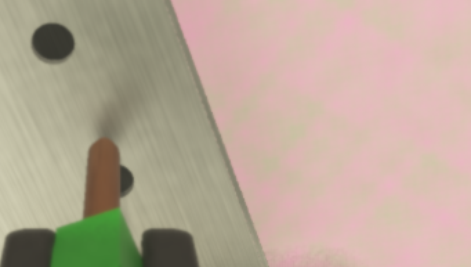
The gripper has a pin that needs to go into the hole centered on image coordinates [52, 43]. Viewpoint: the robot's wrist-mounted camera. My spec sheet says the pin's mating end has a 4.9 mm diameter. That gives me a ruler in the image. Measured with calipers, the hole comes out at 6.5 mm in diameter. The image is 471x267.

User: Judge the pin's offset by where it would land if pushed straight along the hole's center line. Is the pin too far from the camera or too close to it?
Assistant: Too far from the camera, by 14.7 mm.
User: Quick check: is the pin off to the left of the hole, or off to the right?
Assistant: It's off to the right.
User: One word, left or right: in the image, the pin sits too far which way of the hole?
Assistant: right
